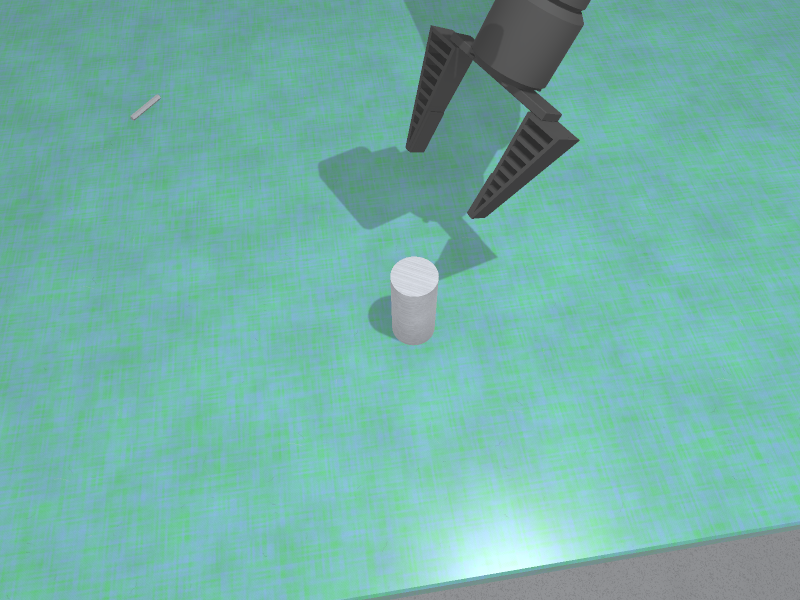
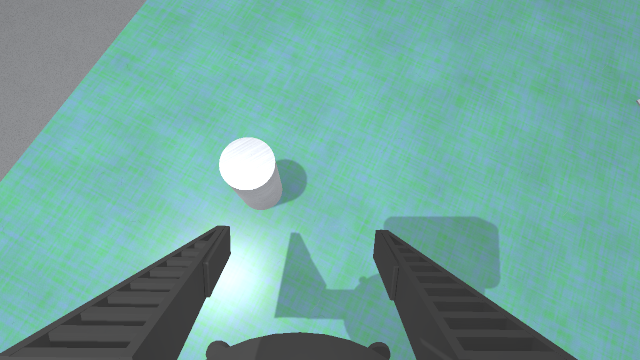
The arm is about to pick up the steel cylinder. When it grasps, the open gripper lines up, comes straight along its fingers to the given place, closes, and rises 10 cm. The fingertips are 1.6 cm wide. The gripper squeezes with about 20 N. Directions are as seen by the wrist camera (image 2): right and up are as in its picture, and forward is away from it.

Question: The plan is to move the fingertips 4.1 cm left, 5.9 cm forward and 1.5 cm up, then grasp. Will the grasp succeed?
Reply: No.

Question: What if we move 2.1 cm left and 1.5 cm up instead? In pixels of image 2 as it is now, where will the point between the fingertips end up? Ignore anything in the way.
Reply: (261, 211)

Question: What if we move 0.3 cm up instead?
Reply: (303, 235)
